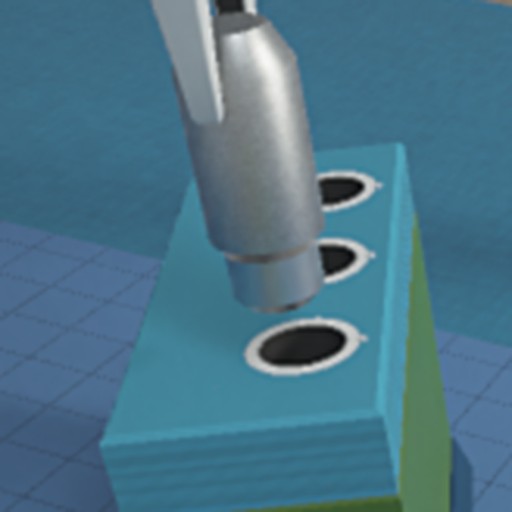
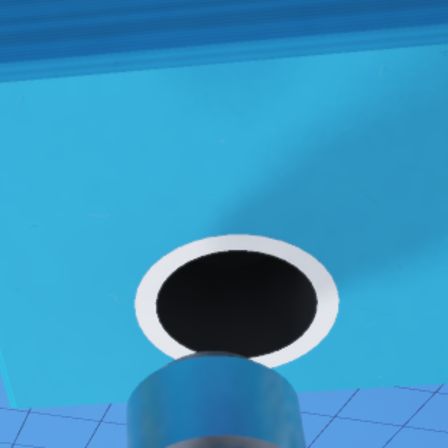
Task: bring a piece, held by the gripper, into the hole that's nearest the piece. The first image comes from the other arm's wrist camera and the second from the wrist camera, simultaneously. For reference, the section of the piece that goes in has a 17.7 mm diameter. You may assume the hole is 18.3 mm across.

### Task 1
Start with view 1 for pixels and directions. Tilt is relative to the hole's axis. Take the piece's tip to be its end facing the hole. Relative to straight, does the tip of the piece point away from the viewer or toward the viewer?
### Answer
toward

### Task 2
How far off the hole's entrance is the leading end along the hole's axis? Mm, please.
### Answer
11.9 mm

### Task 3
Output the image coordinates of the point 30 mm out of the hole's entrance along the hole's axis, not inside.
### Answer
[272, 203]

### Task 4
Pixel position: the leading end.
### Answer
[281, 299]

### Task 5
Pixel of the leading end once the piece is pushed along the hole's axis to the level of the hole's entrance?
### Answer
[293, 354]

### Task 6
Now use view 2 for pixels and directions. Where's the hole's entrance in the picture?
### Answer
[236, 306]

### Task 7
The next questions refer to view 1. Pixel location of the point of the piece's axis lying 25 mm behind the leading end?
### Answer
[255, 174]

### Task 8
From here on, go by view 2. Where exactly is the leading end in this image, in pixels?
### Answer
[210, 389]

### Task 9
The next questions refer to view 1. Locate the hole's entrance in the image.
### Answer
[302, 345]

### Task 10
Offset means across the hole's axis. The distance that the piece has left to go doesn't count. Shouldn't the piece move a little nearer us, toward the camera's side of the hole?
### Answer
No

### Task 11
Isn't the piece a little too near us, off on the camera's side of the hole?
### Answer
Yes

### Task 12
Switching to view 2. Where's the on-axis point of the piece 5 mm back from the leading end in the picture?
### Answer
[214, 432]

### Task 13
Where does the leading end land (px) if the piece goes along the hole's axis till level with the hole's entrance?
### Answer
[205, 298]

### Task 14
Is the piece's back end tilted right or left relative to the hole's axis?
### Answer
right

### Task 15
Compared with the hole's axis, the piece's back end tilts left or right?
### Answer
right
